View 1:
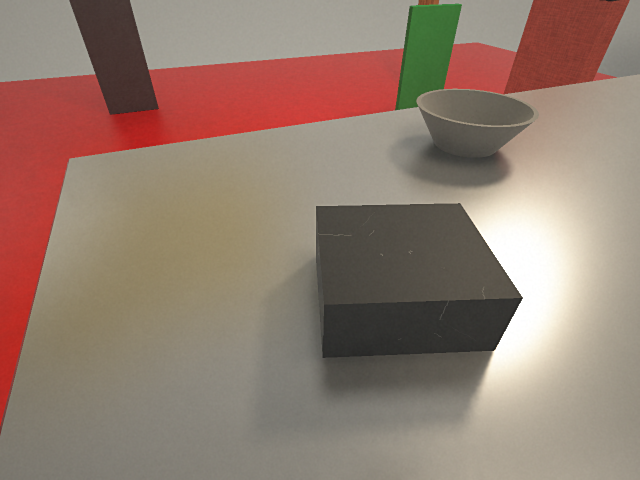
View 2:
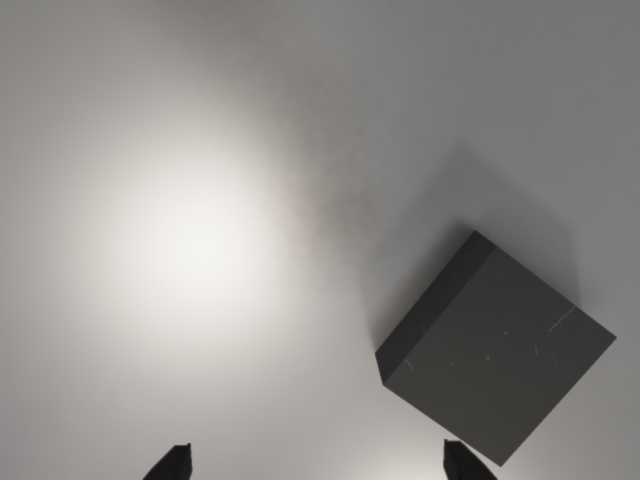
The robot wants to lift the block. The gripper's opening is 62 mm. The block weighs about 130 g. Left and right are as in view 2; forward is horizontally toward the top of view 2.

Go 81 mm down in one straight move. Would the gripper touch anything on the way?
No
